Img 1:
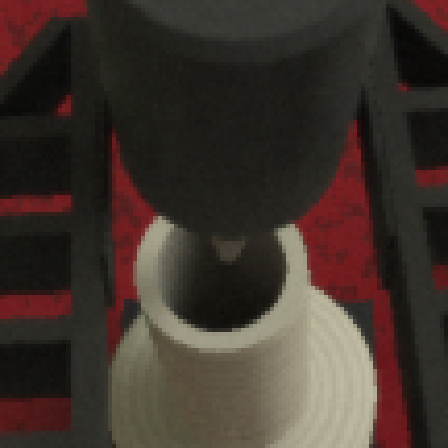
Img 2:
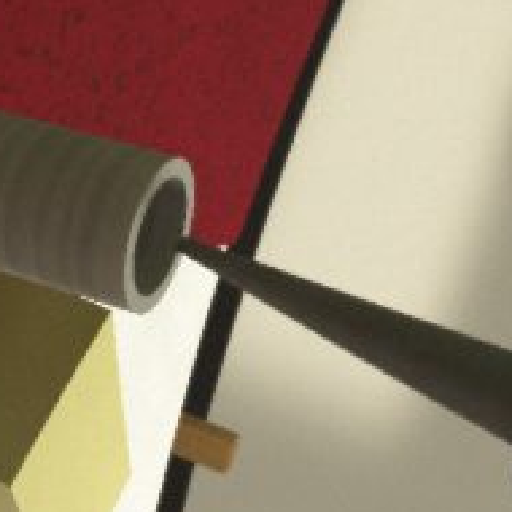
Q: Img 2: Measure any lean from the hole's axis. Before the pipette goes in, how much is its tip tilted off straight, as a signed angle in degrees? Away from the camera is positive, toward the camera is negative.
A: +5°
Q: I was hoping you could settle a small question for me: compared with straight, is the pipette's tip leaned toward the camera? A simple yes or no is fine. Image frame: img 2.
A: No
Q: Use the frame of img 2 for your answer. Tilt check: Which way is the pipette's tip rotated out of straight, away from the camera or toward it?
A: The tip is rotated 5° away from the camera.
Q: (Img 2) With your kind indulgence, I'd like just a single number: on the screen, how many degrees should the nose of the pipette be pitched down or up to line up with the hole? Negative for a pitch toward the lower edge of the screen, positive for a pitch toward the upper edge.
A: -8°
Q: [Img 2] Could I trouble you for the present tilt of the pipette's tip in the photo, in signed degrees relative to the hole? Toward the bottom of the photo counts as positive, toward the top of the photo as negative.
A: -8°
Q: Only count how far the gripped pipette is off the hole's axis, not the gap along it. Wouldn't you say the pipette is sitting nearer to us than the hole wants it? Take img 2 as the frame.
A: No
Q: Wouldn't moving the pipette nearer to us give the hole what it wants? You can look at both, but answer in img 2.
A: Yes
